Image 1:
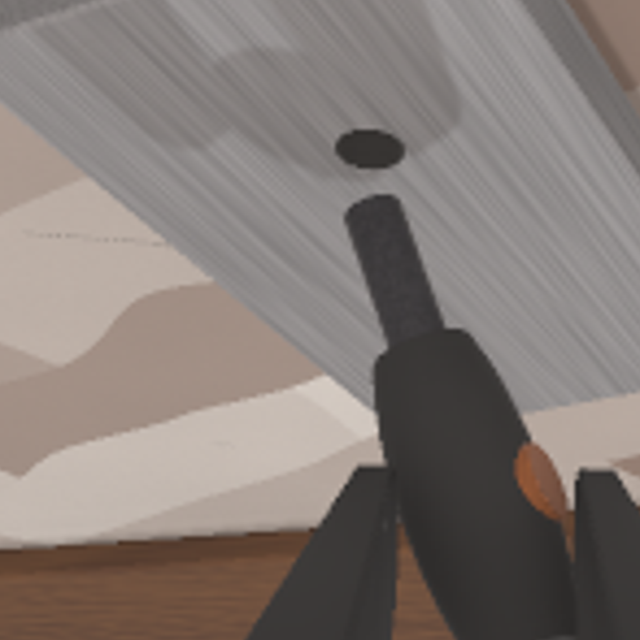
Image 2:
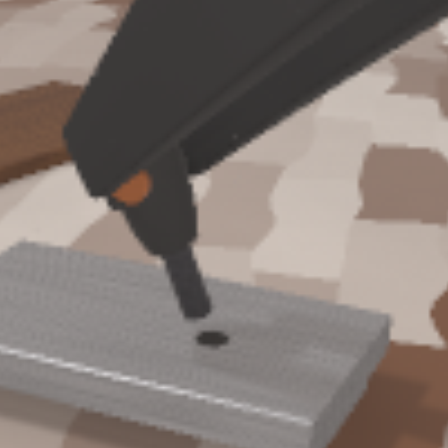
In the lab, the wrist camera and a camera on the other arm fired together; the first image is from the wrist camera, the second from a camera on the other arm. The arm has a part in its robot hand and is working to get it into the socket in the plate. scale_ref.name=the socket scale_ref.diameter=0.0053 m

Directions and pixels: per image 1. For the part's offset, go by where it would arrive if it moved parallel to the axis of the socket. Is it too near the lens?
No

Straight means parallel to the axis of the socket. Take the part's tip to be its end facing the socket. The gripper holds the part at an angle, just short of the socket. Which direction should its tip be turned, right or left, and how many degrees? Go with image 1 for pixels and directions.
Right, 20 degrees

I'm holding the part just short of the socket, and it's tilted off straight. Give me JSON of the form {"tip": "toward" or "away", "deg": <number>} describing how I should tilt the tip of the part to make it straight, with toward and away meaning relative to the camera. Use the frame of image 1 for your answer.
{"tip": "away", "deg": 5}

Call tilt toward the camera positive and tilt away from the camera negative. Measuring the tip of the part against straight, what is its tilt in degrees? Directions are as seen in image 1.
+5°
